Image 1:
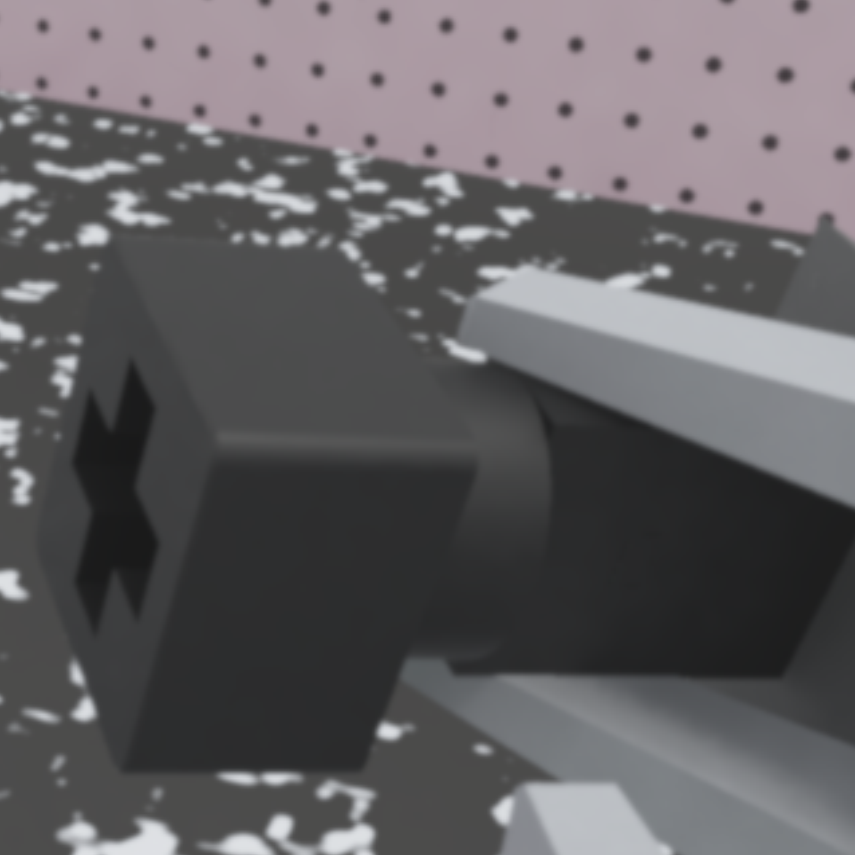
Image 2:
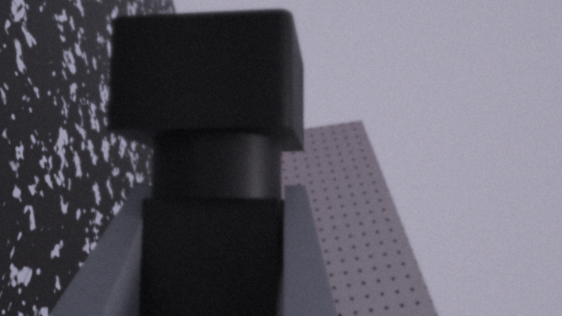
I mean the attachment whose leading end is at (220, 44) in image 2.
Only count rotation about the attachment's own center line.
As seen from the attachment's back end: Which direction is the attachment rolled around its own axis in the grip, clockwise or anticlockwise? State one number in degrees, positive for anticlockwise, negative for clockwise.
6

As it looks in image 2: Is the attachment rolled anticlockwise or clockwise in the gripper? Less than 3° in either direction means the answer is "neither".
anticlockwise

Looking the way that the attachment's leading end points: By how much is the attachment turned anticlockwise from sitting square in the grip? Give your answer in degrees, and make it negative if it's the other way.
6

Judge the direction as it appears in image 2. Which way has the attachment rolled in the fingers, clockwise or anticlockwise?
anticlockwise
